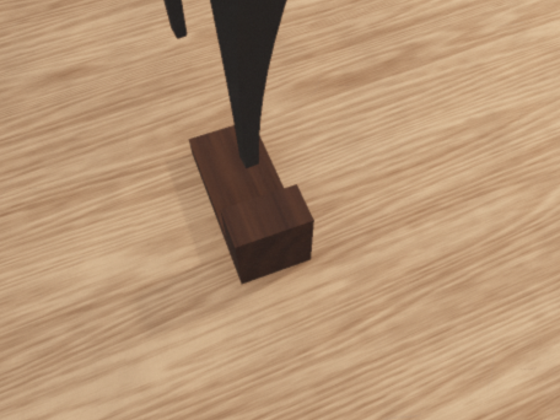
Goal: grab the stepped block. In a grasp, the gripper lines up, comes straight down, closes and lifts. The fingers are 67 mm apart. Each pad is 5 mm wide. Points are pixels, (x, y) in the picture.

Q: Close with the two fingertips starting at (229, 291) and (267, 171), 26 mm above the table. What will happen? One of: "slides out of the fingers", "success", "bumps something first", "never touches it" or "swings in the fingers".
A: success
